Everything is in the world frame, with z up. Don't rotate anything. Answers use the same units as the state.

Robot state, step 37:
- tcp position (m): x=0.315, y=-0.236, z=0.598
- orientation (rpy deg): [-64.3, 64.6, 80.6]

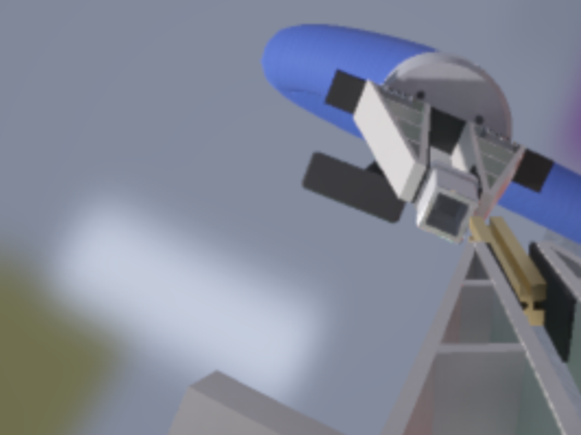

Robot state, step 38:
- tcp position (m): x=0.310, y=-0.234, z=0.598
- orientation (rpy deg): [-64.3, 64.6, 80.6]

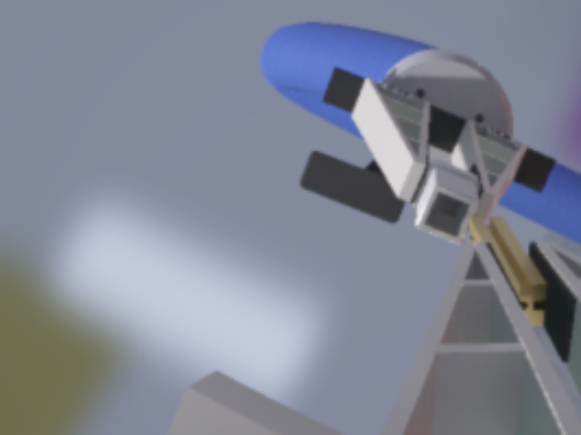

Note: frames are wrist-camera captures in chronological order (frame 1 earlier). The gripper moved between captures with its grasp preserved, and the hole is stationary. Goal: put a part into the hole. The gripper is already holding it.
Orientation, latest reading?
[-64.3, 64.6, 80.6]
